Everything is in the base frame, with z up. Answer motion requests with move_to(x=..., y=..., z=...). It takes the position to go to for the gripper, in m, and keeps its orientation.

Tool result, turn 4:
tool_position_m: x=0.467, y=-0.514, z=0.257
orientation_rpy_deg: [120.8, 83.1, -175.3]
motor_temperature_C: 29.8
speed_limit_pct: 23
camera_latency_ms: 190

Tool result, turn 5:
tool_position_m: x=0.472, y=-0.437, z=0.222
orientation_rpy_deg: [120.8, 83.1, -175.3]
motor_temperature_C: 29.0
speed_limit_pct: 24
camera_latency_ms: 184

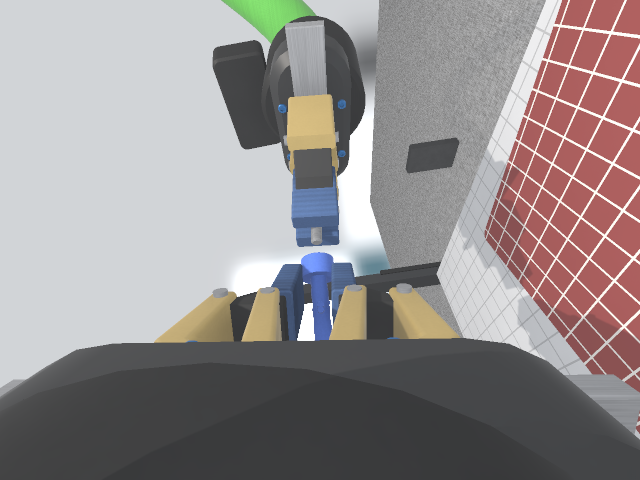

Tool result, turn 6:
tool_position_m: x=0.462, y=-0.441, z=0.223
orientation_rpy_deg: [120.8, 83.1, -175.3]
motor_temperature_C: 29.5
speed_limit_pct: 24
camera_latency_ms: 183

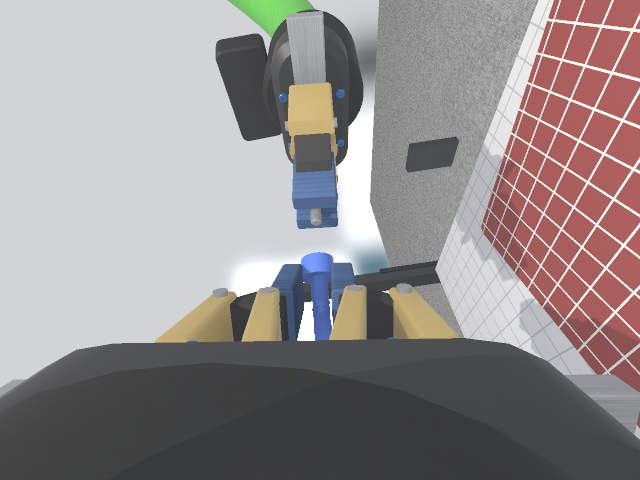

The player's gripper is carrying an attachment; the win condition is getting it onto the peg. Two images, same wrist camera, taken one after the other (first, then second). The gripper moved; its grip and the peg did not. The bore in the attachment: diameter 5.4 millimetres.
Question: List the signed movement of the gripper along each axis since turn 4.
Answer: x=-0.005, y=0.073, z=-0.034
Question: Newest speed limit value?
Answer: 24%
